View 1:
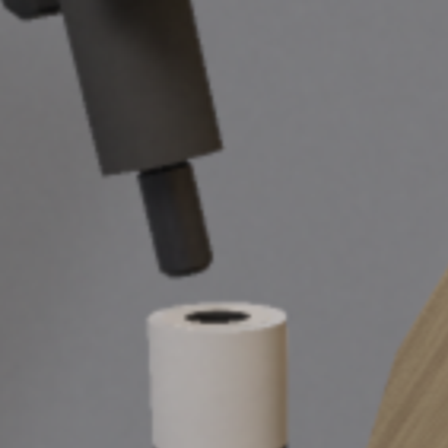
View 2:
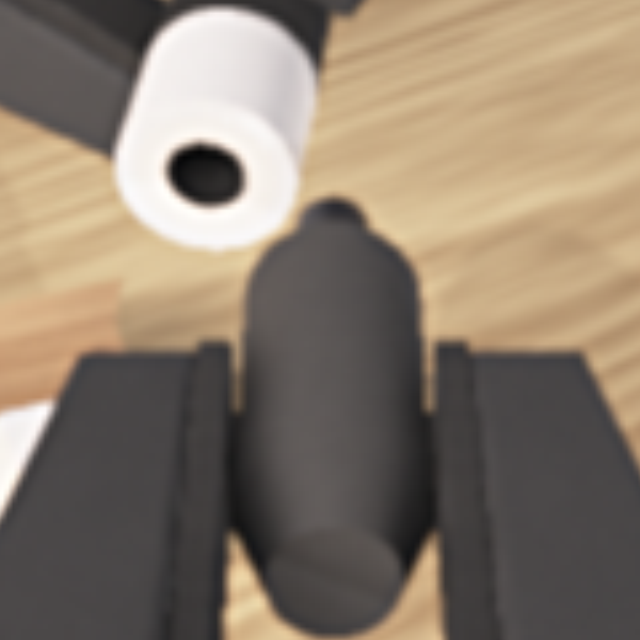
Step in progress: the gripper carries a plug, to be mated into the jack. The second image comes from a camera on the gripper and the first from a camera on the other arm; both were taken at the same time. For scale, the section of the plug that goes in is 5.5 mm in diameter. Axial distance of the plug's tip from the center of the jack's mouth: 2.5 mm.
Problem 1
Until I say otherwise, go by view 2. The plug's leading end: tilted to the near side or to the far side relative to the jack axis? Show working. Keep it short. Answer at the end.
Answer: If it were straight, the plug would be seen about 37° from end-on
It's seen about 28° from end-on
Its rear end leans 37 - 28 = 9° to the near side, so its leading end points to the far side
Answer: Far side
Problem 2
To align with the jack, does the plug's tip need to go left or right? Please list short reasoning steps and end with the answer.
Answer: Leading end at [333, 224], jack at [206, 175]
Gap along the axis ≈ 2.5 mm
Pushed straight in, it lands at [337, 204]
Its miss has a component of 134.2 px right
Scale that way ≈ 13.96 px/mm
Offset = 134.2 / 13.96 = 9.6 mm
Answer: Left
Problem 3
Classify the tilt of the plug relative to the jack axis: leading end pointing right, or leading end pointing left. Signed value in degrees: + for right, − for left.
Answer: -5
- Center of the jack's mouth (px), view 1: [217, 317]
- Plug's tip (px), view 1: [188, 273]
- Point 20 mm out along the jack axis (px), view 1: [210, 95]
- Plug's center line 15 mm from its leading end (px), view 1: [152, 120]
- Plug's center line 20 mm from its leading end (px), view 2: [333, 369]
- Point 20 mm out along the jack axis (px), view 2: [156, 351]
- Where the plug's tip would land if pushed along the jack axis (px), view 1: [189, 298]
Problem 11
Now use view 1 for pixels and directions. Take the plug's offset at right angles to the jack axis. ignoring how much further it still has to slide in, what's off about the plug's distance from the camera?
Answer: it's too far
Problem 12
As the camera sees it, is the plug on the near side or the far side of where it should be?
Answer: the far side
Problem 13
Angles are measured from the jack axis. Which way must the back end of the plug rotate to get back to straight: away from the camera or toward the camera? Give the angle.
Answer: Toward the camera, 2°
